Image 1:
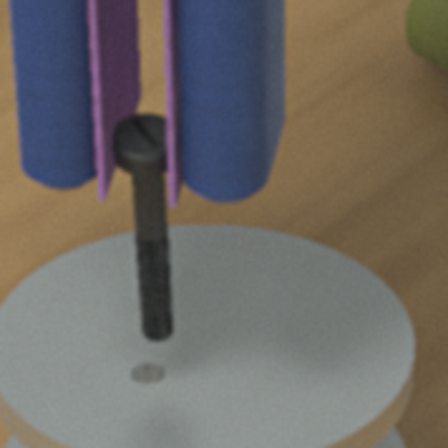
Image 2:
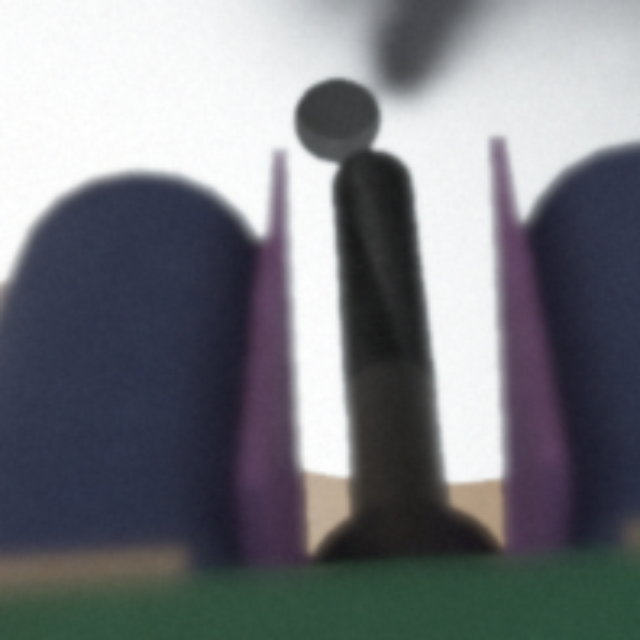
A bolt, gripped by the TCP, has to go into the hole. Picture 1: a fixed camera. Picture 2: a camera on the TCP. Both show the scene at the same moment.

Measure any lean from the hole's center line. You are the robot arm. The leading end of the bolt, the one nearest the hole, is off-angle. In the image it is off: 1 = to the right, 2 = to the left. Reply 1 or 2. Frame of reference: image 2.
2

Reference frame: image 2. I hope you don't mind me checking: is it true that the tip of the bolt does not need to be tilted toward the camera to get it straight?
Yes

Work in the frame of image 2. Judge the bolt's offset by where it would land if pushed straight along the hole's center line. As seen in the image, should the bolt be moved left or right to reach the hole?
Left

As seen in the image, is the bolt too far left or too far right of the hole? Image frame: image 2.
Too far right

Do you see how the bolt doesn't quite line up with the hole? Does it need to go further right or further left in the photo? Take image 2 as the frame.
It needs to go further left.

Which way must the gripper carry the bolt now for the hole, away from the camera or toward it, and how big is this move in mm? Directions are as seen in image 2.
Toward the camera, 0.9 mm.

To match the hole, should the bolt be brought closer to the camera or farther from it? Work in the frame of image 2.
Closer

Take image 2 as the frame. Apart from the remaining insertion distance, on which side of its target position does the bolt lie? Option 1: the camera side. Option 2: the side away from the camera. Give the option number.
2
